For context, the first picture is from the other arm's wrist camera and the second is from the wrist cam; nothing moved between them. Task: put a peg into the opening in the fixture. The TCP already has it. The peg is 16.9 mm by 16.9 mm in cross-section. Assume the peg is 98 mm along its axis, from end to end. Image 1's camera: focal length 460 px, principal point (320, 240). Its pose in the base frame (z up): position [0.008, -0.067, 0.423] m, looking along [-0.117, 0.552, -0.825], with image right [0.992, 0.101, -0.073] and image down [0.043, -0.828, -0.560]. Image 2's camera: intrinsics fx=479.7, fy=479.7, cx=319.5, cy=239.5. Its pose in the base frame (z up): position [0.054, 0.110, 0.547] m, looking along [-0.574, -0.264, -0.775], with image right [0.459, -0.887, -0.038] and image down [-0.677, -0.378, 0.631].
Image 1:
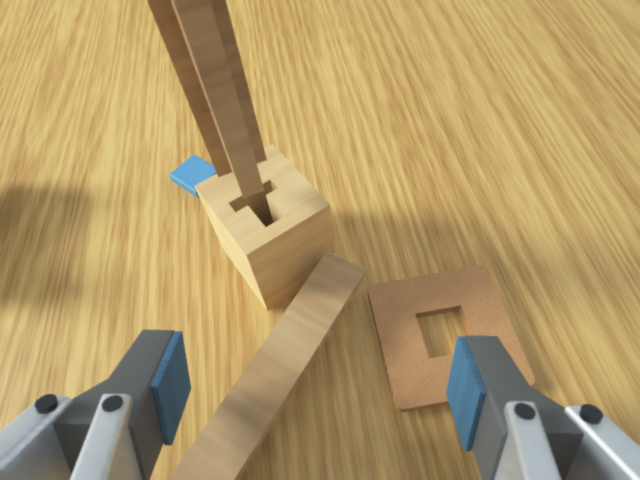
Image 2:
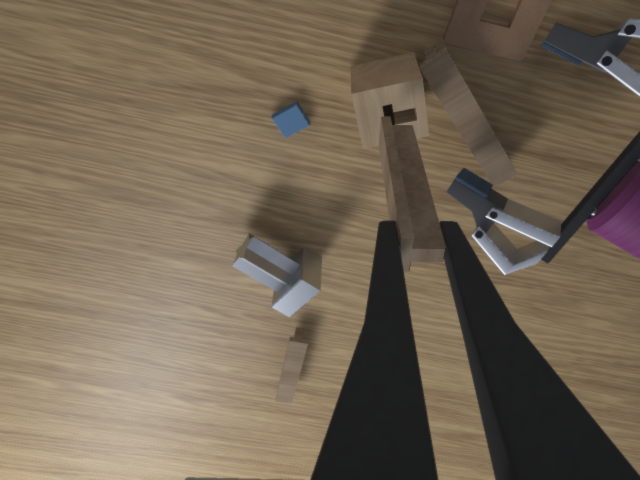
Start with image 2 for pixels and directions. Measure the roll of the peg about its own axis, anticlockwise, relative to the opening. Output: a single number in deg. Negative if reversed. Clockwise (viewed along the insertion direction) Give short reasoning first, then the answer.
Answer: Across its tip, its midline runs from (379, 131) to (411, 131)
Matched to the opening, that would run from (379, 134) to (411, 127)
So it's rolled about 13° clockwise
So: -13
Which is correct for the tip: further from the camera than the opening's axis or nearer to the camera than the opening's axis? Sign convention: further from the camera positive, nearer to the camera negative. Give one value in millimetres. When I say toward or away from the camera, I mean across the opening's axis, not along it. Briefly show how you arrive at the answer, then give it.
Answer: Image 2: tip at (395, 131), opening at (400, 117)
Image 1: tip at (246, 176), opening at (261, 206)
Let g be the gap along the axis, d the offset away from image 2's camera, and s the offset to the right in image 2
s ≈ -3.8 mm
In image 2 it looks 6.2 mm out along the axis: 0.43 g + 0.9 d + 0.01 s = 6.2
In image 1 it looks 10.5 mm out along the axis: 0.64 g - 0.28 d - 0.72 s = 10.5
Solving: g = 12.5 mm, d = 0.9 mm
So: 0.9
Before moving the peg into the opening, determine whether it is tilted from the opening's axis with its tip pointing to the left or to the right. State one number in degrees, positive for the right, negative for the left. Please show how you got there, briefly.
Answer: Tip at (395, 131)
50 mm back along its center line: (406, 183)
If it were straight, that would be at (405, 182)
The difference has a component of 1.2 px to the right
At about 2.28 px/mm, that's 1.2 / 2.28 = 0.5 mm
Its tail end leans asin(0.5 / 50) = 1° that way, so its tip points to the left
So: -1
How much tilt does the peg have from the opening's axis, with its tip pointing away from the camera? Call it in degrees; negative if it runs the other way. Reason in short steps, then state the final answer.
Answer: If it were straight, the peg would be seen about 27° from end-on
It's seen about 28° from end-on
Its tail end leans 28 - 27 = 1° further from the camera, so its tip points nearer to the camera
So: -1
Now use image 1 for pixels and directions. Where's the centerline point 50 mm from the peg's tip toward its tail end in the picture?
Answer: (200, 36)
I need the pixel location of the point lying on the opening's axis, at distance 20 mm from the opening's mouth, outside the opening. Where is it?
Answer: (250, 165)
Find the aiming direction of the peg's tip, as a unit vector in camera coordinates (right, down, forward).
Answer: [0.08, 0.54, 0.84]
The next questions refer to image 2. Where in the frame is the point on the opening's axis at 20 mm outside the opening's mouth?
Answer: (404, 134)
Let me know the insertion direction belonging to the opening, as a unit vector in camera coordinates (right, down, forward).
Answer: [0.04, -0.63, 0.77]
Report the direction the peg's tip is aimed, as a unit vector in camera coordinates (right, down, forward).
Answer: [0.02, -0.64, 0.77]
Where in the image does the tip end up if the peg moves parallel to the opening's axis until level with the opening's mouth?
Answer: (393, 120)
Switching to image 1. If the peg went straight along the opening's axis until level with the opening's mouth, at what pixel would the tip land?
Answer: (253, 200)
